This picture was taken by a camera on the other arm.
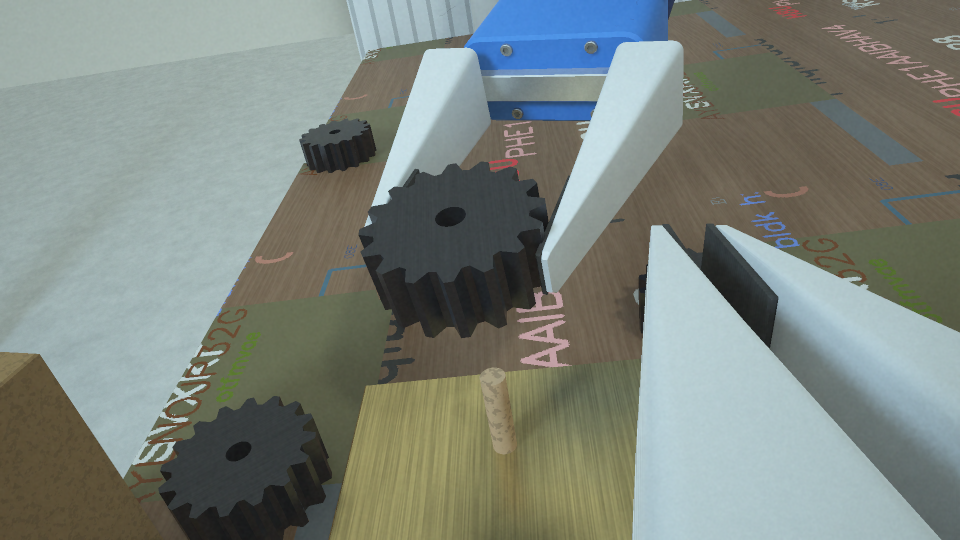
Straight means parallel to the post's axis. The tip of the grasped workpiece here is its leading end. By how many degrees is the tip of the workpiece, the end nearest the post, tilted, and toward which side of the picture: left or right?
4° to the right
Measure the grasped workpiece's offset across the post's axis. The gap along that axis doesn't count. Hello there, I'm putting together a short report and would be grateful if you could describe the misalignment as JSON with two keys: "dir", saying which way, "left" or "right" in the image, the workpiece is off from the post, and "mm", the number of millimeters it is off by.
{"dir": "left", "mm": 2}
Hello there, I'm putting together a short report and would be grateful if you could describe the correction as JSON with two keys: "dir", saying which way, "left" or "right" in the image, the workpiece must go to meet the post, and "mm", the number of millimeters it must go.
{"dir": "right", "mm": 2}
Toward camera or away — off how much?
3 mm away from the camera.
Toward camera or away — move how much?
3 mm toward the camera.
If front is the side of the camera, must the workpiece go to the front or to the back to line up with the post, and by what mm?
To the front, 3 mm.
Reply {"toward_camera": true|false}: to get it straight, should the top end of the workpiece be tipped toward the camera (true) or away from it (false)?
{"toward_camera": false}
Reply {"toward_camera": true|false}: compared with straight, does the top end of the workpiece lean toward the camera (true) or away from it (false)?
{"toward_camera": true}
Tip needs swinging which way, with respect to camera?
Toward the camera.
